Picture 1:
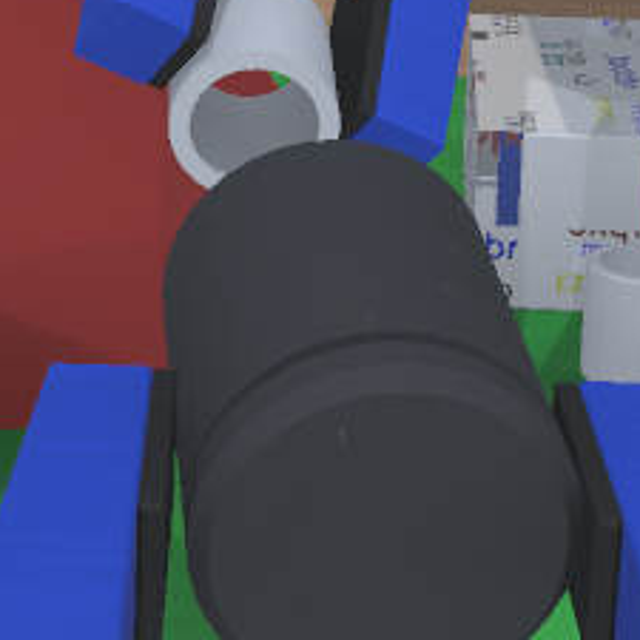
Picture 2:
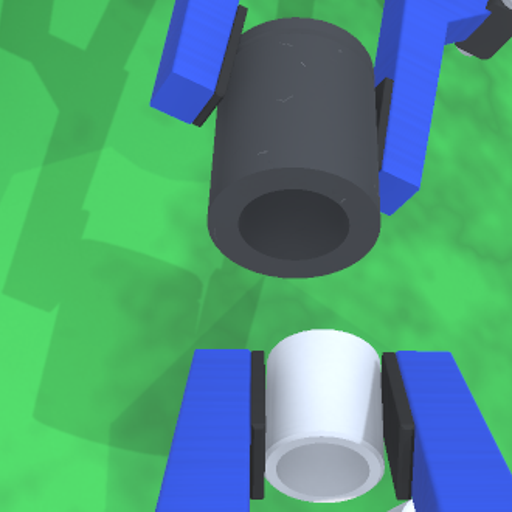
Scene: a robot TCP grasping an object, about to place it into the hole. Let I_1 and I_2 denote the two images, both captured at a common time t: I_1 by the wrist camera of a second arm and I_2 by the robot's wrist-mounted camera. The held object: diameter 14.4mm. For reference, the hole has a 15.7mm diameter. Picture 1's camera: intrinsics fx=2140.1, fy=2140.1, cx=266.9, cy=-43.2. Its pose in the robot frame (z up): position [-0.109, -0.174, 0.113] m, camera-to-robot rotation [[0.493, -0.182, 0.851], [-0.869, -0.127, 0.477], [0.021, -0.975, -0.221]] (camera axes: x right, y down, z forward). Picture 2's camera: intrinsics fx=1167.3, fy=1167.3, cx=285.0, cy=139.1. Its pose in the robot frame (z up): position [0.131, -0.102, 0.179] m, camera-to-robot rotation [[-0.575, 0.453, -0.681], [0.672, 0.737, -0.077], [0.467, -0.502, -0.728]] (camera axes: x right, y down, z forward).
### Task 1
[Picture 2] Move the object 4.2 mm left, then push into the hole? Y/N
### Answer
No. Tilt the object's back end 5° farther from the camera, pivoting on its leading end. Then make that move, and push it straight in.
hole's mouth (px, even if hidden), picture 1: (326, 288)
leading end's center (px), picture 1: (254, 126)
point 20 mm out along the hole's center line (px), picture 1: (298, 169)
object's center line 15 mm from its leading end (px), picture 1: (249, 44)
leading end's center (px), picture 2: (323, 366)
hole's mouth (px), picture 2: (293, 226)
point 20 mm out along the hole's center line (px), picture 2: (291, 346)
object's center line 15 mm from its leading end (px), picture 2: (322, 469)
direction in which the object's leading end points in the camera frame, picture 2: [0.03, -0.65, 0.76]
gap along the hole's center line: 23.3 mm
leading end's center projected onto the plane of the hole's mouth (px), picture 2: (323, 224)
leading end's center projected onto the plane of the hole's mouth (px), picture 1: (282, 260)
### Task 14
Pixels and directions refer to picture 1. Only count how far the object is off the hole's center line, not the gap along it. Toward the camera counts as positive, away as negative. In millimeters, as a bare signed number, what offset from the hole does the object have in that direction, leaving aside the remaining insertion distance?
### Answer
3.2
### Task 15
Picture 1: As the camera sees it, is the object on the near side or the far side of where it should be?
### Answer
the near side
